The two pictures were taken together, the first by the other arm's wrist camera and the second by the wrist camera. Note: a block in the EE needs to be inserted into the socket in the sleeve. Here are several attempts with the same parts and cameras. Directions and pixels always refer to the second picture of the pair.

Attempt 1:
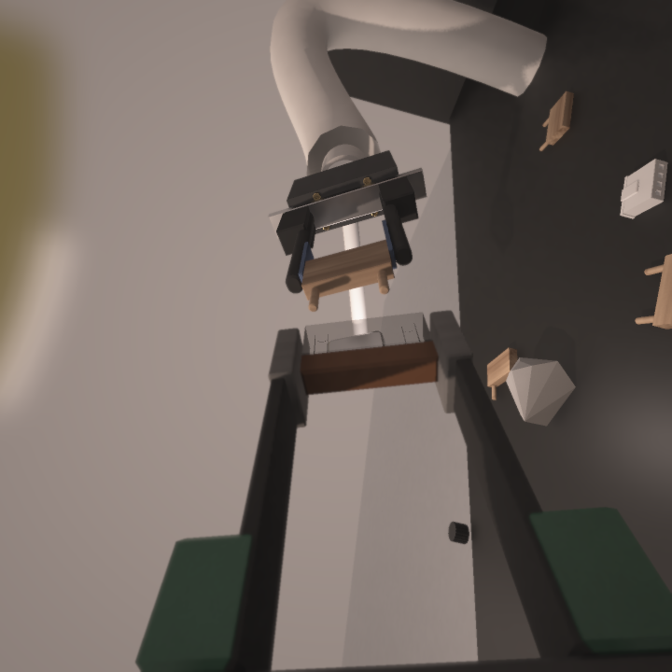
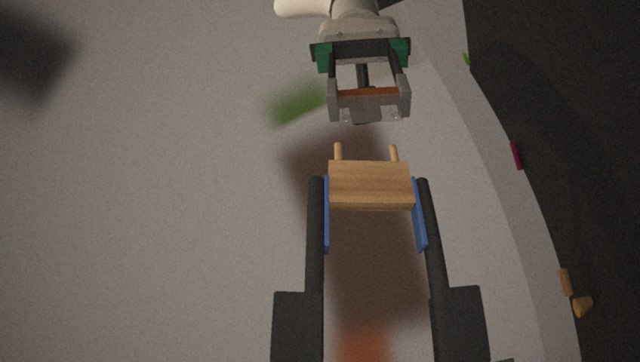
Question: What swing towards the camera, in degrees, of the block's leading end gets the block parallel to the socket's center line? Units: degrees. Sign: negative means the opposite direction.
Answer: -2

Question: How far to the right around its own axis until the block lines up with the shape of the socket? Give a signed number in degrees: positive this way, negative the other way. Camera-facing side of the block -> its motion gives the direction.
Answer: -9

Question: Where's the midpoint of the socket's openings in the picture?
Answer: (371, 116)

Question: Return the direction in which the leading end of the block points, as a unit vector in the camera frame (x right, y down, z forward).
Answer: [0.00, -0.80, 0.60]

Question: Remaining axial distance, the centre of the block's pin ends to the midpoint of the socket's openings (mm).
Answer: 26.0 mm

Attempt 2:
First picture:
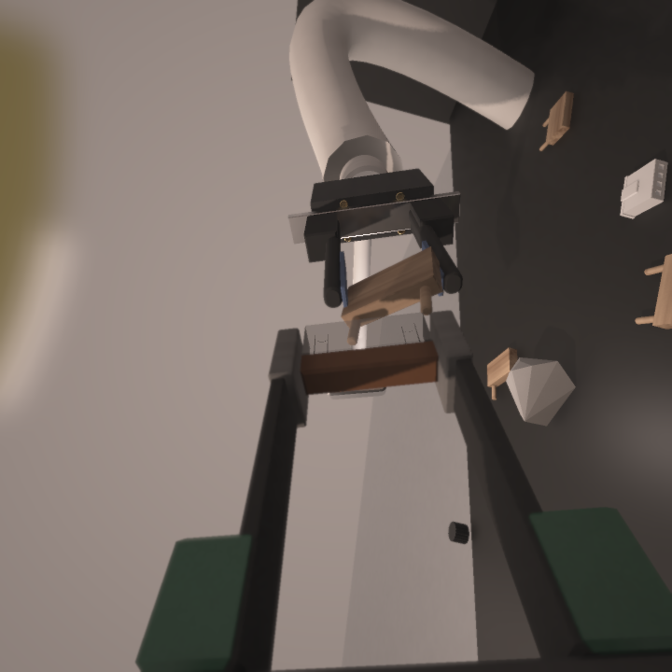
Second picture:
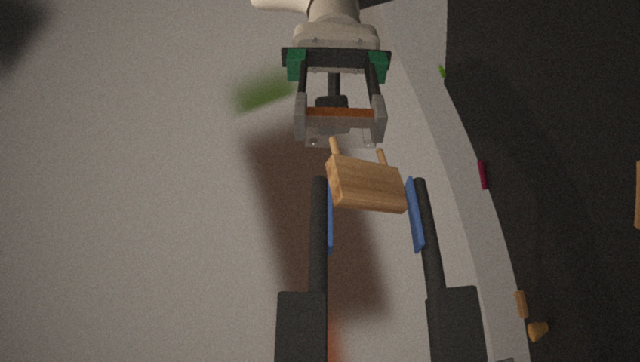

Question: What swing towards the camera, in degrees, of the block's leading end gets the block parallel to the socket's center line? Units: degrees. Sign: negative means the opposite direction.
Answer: -3

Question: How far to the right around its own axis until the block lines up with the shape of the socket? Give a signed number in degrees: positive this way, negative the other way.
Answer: -25

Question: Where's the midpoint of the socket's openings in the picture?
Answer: (340, 141)

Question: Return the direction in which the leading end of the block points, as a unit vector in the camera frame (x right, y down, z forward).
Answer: [-0.16, -0.81, 0.56]

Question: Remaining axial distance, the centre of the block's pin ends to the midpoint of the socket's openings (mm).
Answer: 4.1 mm

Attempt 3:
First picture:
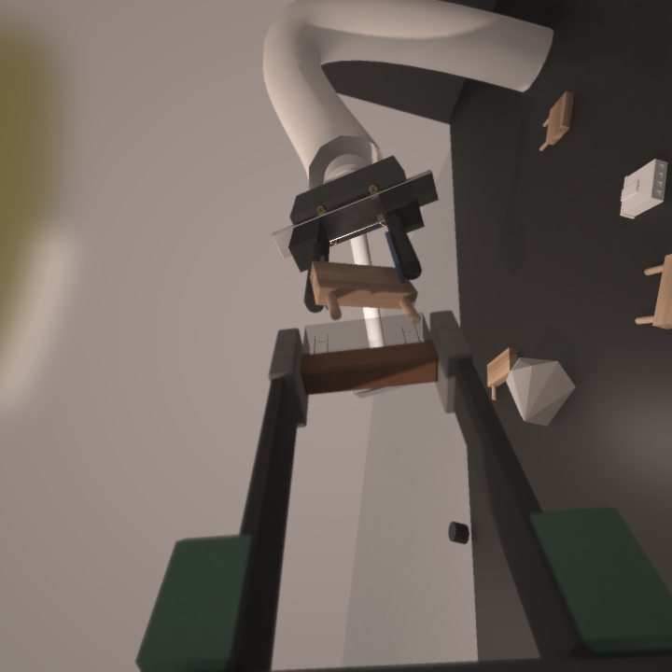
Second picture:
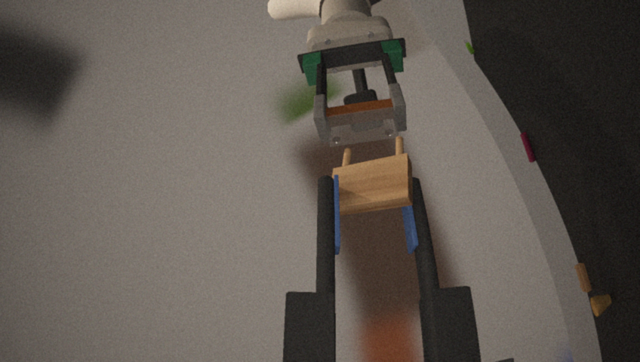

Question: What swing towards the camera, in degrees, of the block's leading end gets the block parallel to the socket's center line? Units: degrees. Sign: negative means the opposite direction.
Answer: -1

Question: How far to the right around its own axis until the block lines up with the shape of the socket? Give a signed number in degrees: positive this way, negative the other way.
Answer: 16

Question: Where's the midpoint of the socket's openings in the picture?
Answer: (362, 136)

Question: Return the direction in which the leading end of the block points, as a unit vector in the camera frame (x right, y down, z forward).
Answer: [0.15, -0.82, 0.55]

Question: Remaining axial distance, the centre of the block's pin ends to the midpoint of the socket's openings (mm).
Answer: 7.4 mm

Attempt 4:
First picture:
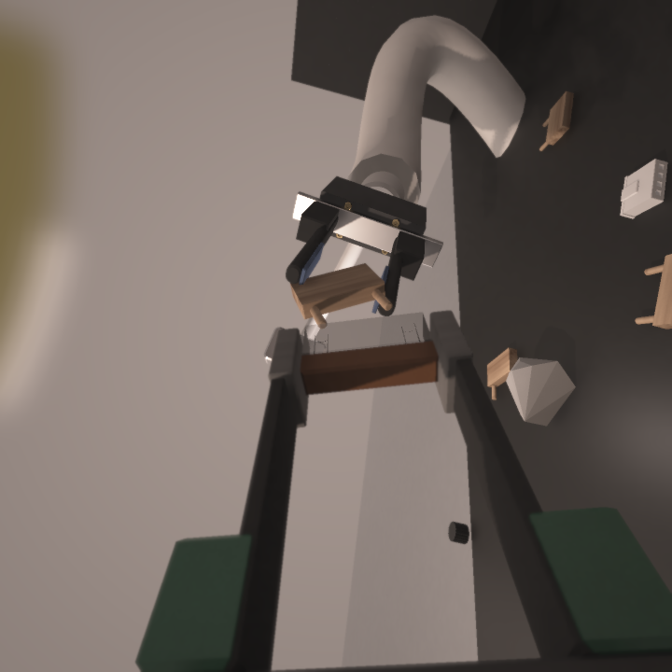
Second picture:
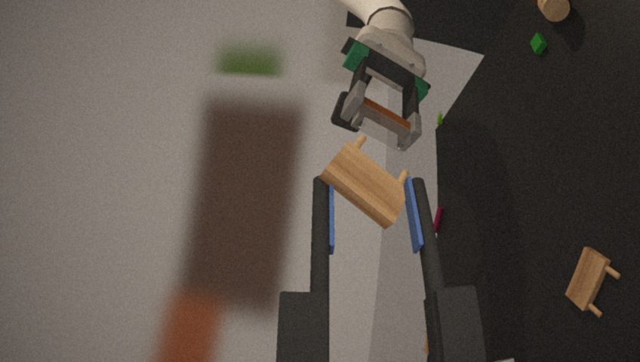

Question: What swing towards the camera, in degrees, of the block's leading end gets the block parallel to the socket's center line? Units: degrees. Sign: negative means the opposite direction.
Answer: 9

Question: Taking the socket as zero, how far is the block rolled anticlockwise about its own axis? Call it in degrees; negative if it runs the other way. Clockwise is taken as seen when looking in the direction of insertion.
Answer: 1

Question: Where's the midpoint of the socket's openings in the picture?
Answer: (381, 135)

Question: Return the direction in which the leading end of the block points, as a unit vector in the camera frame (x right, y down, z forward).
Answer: [0.47, -0.60, 0.65]

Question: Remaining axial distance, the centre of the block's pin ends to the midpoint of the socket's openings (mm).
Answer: 29.4 mm
